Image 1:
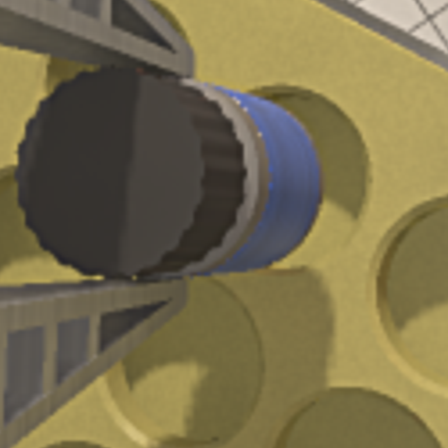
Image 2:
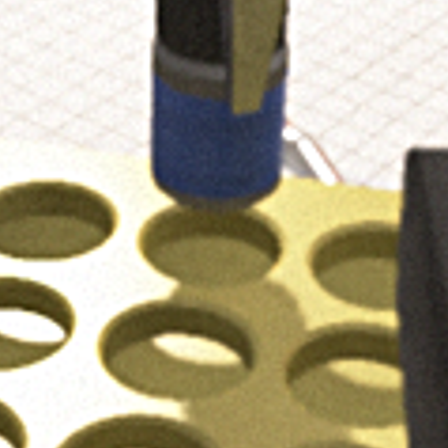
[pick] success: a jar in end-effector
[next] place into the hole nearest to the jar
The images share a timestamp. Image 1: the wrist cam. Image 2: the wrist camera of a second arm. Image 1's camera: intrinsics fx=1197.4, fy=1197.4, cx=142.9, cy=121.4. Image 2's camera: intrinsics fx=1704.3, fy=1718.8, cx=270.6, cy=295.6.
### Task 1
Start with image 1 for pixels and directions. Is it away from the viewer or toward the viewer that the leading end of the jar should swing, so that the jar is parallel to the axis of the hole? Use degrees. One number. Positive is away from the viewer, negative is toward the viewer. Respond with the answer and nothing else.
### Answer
0
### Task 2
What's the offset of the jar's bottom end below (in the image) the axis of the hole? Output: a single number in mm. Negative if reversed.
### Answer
0.9
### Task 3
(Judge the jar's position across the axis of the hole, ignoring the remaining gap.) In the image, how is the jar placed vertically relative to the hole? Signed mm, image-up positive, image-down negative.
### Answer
-0.9 mm
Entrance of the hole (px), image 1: (277, 180)
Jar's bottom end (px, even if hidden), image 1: (245, 183)
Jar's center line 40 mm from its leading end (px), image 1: (108, 171)
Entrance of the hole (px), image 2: (211, 241)
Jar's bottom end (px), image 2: (215, 183)
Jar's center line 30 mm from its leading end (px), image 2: (221, 26)
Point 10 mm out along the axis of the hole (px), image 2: (213, 194)
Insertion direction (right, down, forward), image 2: [-0.05, 0.80, 0.60]
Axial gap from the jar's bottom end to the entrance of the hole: 12.9 mm
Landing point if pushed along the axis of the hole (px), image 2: (213, 244)
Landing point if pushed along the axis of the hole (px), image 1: (276, 186)
